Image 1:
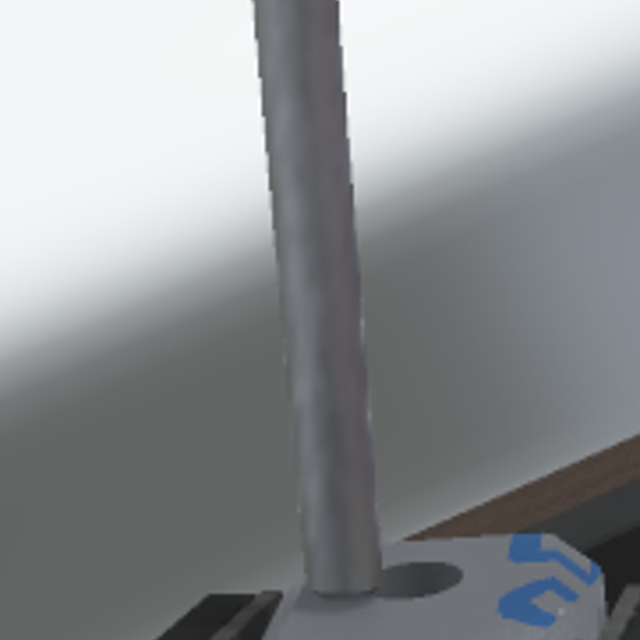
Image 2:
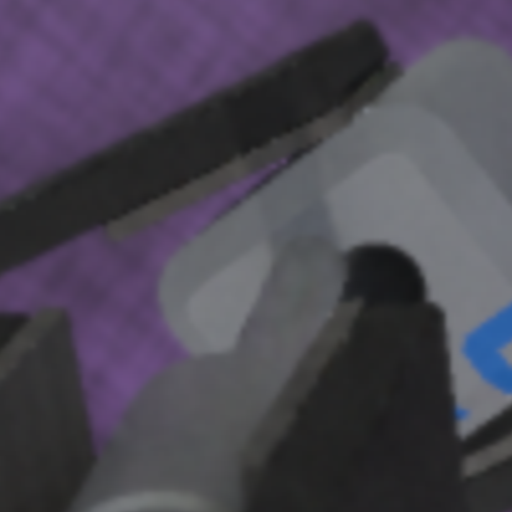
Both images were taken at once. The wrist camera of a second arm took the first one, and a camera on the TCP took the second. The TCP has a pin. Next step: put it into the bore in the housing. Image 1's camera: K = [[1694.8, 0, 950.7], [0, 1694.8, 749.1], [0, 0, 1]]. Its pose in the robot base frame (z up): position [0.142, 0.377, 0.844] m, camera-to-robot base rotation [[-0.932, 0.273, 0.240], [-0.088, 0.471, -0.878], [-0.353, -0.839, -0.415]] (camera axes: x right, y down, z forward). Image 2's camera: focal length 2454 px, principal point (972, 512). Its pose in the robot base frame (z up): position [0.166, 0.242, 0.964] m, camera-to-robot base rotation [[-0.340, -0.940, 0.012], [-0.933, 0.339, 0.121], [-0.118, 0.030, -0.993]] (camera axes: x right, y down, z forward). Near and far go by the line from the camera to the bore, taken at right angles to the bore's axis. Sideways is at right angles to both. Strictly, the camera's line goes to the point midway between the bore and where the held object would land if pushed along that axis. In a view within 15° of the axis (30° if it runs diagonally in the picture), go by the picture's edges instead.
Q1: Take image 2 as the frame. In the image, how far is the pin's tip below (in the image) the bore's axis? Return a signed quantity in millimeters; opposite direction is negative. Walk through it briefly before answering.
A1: Leading end at (310, 266), bore at (378, 289)
Gap along the axis ≈ 0.4 mm
Pushed straight in, it lands at (312, 265)
Its miss has a component of 24.0 px toward the top of the picture
Scale that way ≈ 16.37 px/mm
Offset = 24.0 / 16.37 = 1.5 mm
So: -1.5
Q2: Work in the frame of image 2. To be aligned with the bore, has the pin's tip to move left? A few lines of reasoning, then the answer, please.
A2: Leading end at (310, 266), bore at (378, 289)
Gap along the axis ≈ 0.4 mm
Pushed straight in, it lands at (312, 265)
Its miss has a component of 63.9 px left
Scale that way ≈ 16.83 px/mm
Offset = 63.9 / 16.83 = 3.8 mm
So: No
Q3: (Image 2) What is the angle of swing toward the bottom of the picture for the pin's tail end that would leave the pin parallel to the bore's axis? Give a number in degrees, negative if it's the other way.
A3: 1
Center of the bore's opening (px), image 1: (412, 580)
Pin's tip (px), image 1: (346, 593)
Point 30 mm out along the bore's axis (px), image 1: (316, 24)
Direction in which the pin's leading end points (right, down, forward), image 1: [-0.04, 0.94, 0.35]
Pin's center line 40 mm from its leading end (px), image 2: (222, 485)
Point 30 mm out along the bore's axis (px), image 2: (241, 455)
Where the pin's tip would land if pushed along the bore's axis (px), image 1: (347, 599)
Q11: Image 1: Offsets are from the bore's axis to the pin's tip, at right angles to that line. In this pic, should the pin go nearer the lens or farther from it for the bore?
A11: Farther
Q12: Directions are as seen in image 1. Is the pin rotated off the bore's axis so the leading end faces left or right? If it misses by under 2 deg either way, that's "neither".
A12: Left
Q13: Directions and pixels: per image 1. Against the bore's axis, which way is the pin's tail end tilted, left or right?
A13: Right
